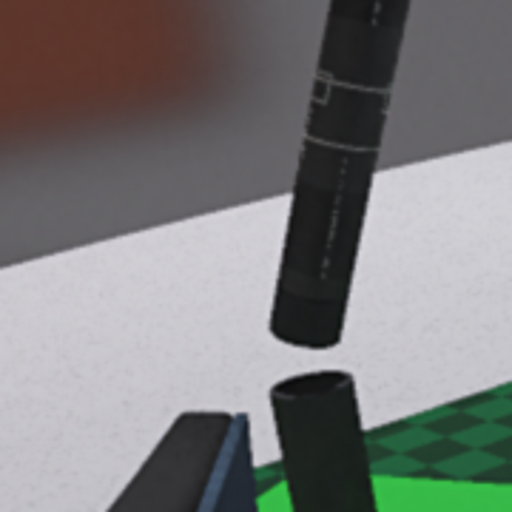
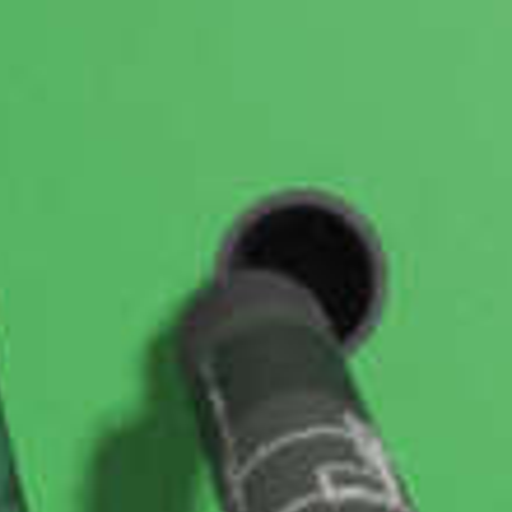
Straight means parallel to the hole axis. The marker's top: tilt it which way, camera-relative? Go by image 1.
Away from the camera.

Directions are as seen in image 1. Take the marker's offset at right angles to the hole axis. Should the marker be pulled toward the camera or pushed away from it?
pushed

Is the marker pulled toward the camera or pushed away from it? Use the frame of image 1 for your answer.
pulled

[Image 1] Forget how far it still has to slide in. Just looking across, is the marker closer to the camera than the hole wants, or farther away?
closer

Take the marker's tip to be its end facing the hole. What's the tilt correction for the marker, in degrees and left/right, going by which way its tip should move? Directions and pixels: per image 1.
19.7° right

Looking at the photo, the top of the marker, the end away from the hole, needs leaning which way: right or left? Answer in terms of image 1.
left

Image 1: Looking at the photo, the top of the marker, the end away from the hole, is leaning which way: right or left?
right
